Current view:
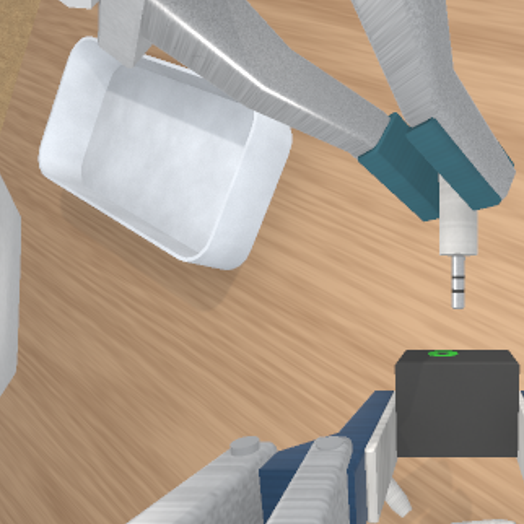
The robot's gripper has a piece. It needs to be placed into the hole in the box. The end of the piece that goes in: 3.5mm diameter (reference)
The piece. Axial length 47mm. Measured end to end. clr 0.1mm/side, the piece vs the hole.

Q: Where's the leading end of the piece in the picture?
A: (458, 309)
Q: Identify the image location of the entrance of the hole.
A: (442, 353)
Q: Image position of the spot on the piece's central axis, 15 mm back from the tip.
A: (458, 250)
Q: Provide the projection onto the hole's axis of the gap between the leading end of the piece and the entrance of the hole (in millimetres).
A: 13
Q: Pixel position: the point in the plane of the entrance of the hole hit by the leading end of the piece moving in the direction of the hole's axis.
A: (458, 356)
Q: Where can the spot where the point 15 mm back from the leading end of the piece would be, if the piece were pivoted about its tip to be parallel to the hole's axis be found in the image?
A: (458, 250)
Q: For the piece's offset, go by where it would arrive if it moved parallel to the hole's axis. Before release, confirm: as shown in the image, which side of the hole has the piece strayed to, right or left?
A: Right
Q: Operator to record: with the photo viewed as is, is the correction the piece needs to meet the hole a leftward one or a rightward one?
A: Leftward
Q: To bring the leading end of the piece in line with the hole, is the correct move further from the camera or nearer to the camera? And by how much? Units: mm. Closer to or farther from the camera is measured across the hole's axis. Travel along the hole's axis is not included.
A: Unclear from this view: probably between 1 mm further and 11 mm further. A closer look or another angle would help.
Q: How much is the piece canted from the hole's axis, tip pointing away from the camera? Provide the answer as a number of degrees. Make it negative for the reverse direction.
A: 0
